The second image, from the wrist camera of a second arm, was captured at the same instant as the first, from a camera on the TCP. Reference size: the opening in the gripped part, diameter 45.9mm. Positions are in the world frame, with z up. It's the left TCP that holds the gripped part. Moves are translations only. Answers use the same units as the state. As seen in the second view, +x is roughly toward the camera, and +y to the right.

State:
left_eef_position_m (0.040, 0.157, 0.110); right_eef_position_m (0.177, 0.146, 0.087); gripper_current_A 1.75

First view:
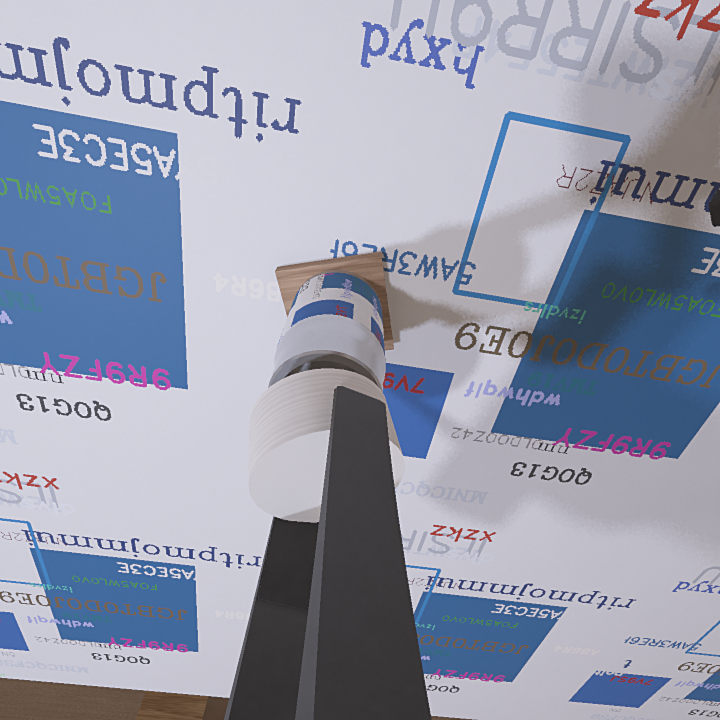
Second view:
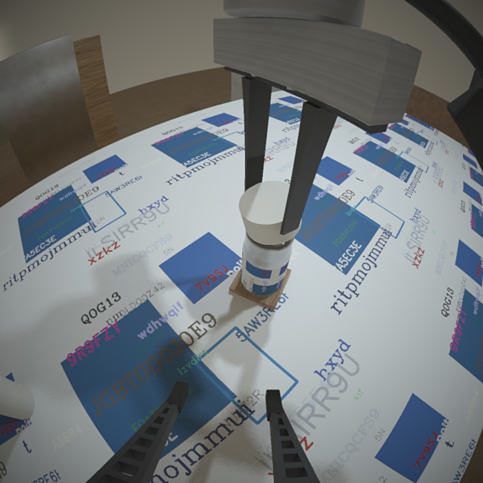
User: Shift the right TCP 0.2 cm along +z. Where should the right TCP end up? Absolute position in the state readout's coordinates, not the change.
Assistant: (0.177, 0.146, 0.089)
